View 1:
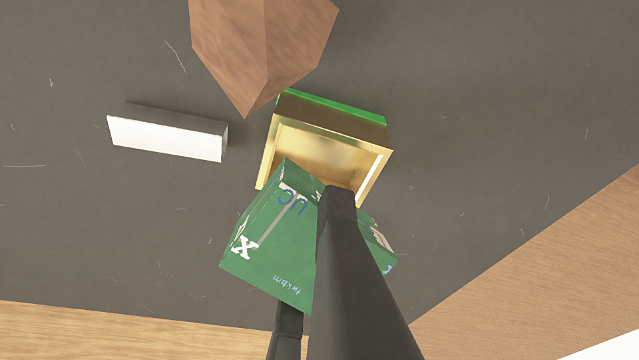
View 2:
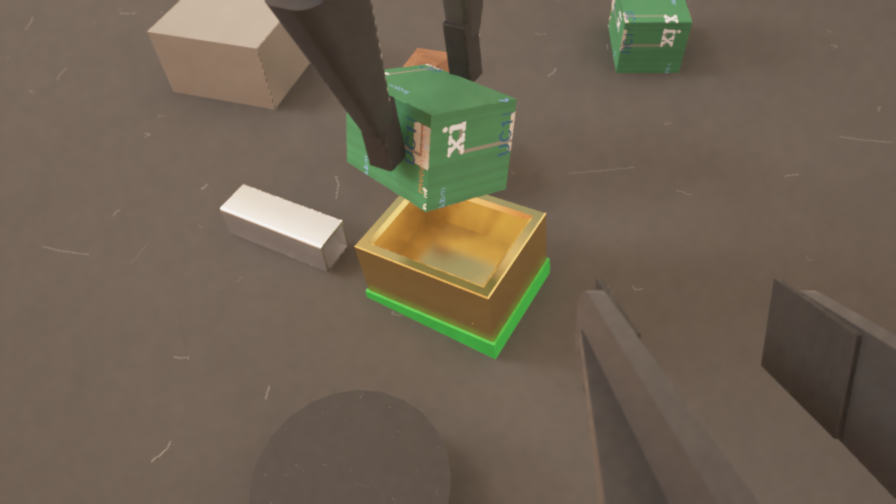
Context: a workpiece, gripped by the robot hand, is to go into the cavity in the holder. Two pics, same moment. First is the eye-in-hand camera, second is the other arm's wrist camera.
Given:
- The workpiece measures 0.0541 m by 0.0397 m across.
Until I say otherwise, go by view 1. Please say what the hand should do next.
Swing the workpiece's tail end 5° to the left and 20° away from the viewer, pivoting on its leading end. Roll it 20° anticlockwise, as seen from its tail end. Move the workpiece 5.3 mm to the right and 4.5 mm toward the viewer. Then guide it straight in.
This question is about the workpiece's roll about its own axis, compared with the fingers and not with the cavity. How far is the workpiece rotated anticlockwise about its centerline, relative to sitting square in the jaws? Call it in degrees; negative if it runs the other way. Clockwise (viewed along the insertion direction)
-20
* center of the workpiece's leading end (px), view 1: (306, 219)
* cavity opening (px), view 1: (319, 171)
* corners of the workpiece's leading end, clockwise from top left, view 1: (285, 156), (372, 218), (325, 273), (238, 220)
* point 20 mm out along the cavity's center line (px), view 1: (319, 193)
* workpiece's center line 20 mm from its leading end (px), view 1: (308, 240)
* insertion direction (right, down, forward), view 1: [0.03, -0.62, 0.79]
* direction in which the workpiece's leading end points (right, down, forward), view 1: [-0.09, -0.31, 0.95]
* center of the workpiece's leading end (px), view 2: (424, 175)
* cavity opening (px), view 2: (450, 229)
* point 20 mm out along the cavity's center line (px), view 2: (444, 196)
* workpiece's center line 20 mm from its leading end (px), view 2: (427, 128)
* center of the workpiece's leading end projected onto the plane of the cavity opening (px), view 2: (435, 235)
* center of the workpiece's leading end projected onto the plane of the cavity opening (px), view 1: (310, 176)
